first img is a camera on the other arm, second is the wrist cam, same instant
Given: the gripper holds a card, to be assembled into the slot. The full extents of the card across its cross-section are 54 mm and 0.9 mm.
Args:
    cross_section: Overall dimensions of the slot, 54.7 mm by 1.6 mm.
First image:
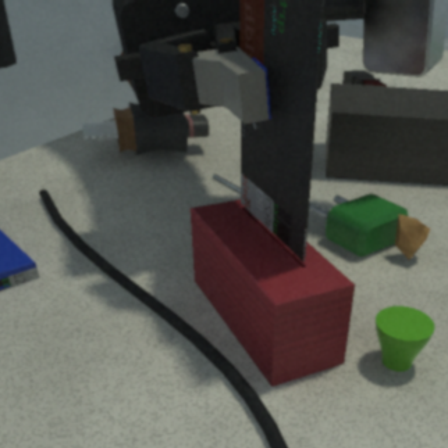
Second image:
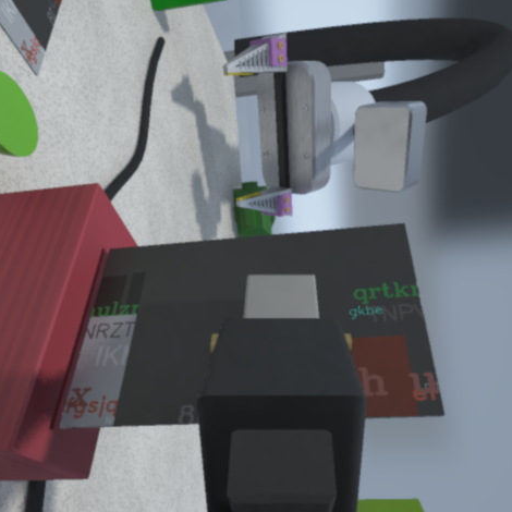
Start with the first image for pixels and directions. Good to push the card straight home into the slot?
Yes. It's lined up and straight, so guide it straight in.

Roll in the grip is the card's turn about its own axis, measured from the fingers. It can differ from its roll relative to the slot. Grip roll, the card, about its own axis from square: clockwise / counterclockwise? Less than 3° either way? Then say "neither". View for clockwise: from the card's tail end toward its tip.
counterclockwise

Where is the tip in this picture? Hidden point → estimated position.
(270, 230)

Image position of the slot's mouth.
(270, 233)

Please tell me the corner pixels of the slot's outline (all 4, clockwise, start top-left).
(240, 207), (244, 206), (305, 265), (302, 266)

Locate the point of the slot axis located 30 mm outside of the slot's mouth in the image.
(273, 159)

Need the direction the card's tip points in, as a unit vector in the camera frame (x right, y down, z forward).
[-0.04, 0.80, 0.60]

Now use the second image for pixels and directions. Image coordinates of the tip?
(88, 327)

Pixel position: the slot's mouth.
(81, 327)

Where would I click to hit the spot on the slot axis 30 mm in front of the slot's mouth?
(190, 320)

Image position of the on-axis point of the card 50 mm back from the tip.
(274, 315)

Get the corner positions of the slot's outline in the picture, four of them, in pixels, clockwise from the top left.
(102, 248), (105, 252), (55, 427), (51, 425)

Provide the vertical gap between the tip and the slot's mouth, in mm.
1.6 mm

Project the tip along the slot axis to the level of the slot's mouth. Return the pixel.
(82, 327)

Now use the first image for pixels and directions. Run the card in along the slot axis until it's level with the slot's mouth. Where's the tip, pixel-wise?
(270, 233)

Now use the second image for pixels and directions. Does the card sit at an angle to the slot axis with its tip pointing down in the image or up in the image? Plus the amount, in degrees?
0°
